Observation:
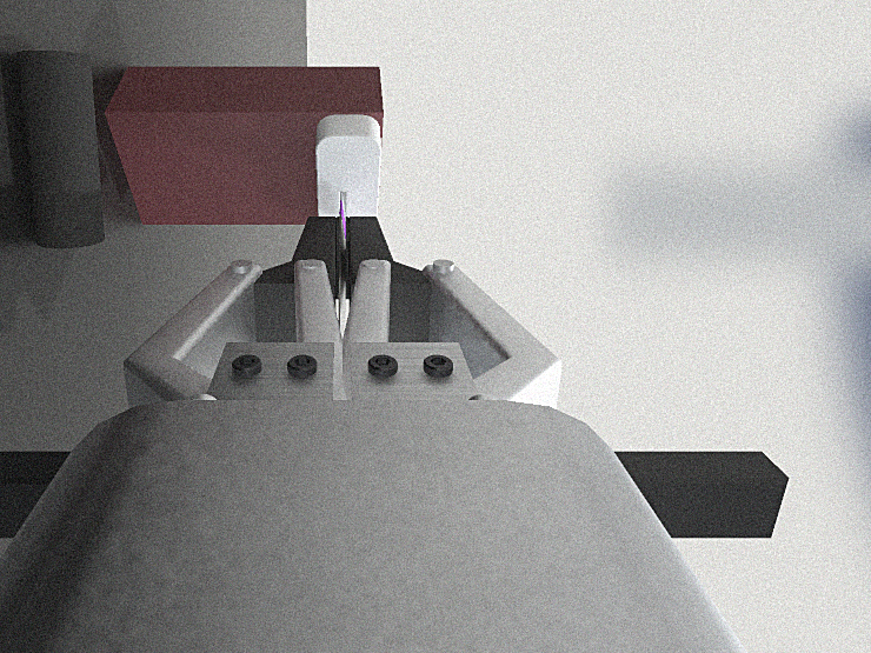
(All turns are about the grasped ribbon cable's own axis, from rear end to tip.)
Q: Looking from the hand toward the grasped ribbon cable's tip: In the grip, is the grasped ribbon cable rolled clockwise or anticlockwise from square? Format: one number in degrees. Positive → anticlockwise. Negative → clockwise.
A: 6
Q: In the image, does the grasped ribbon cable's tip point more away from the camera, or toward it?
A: Away
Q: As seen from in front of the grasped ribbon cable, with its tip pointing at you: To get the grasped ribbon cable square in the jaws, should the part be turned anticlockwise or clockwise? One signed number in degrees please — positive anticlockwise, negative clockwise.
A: 6
